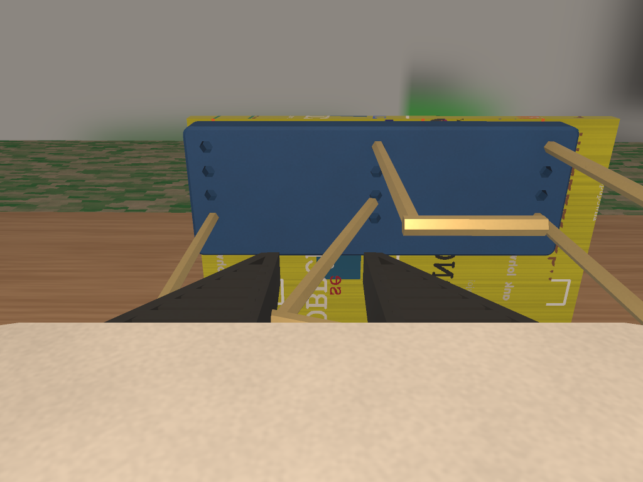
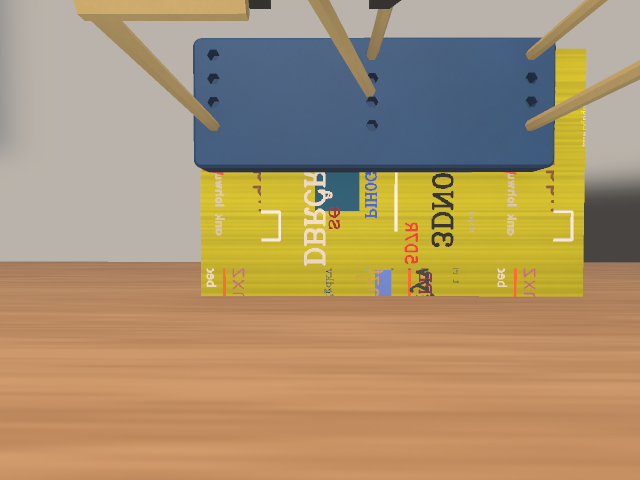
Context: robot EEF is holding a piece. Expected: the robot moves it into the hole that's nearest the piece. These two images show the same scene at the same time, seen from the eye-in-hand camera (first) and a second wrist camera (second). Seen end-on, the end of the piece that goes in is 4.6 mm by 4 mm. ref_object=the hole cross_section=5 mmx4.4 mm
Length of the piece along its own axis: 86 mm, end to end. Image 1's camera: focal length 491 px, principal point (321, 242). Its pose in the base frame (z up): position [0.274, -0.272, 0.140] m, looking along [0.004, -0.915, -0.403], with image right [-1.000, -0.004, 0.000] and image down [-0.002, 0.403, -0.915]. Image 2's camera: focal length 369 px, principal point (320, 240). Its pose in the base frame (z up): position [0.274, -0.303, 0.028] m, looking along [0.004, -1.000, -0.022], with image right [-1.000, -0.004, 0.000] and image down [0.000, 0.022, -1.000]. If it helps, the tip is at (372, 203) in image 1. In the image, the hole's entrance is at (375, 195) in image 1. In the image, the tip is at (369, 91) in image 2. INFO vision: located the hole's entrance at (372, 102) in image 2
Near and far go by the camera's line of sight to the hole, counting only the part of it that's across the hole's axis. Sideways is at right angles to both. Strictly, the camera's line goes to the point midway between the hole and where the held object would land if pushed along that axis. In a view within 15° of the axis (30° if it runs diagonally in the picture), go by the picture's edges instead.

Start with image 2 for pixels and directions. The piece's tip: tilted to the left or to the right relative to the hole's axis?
right

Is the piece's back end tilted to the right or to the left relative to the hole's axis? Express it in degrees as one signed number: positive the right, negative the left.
-18
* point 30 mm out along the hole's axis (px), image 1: (384, 223)
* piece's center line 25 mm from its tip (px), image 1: (353, 227)
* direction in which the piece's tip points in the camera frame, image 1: [0.33, -0.38, 0.86]
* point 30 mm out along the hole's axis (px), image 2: (384, 69)
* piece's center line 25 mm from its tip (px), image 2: (353, 62)
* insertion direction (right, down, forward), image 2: [0.00, -0.02, 1.00]
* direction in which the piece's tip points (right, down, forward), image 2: [0.33, -0.02, 0.94]
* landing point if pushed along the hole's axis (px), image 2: (366, 101)
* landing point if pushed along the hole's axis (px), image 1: (370, 194)

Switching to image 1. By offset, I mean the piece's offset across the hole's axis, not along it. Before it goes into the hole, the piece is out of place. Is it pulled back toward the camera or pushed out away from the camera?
Pulled back

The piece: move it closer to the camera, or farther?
Farther

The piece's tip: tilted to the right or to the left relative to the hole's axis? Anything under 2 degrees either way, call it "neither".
right
